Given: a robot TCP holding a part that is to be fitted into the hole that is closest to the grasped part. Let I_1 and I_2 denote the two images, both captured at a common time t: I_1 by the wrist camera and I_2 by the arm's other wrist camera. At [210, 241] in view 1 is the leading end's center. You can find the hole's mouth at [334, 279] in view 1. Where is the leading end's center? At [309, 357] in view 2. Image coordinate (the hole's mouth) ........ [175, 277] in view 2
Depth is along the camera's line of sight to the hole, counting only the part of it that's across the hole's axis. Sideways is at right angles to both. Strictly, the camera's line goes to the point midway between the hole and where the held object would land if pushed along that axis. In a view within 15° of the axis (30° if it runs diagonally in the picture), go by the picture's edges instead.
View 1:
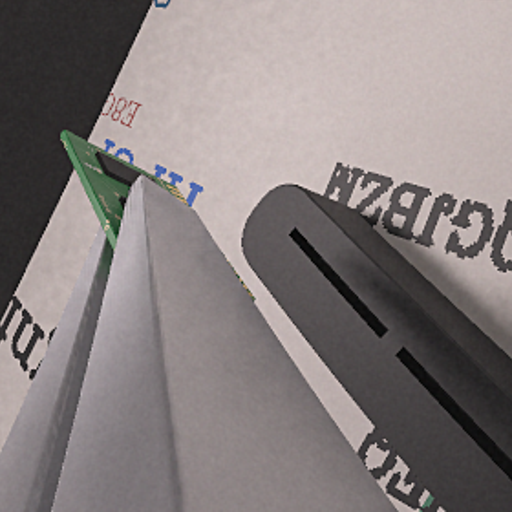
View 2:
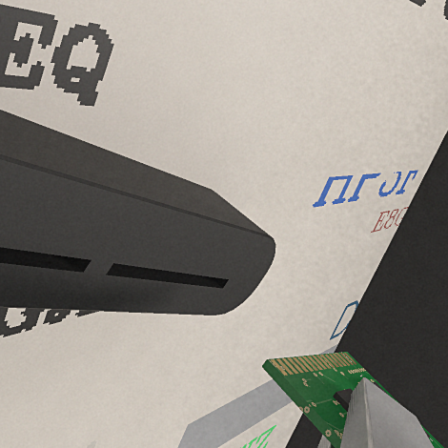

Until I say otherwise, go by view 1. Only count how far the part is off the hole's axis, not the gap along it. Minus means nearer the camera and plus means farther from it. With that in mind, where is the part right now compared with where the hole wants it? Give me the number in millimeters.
+8.7 mm
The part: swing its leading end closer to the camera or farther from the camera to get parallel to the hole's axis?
closer
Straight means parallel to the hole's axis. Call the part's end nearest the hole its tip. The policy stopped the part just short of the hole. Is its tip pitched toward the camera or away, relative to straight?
Its tip is pitched away from the camera.
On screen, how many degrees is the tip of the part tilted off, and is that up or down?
4°, down
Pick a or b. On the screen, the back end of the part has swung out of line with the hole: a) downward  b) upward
b
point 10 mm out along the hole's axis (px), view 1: [307, 272]
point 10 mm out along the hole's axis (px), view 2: [207, 307]
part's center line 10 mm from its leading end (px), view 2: [346, 395]
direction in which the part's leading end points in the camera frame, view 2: [-0.71, -0.55, 0.43]
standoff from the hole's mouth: 30.3 mm
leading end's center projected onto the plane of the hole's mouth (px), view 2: [209, 267]
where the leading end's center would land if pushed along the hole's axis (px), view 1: [305, 268]
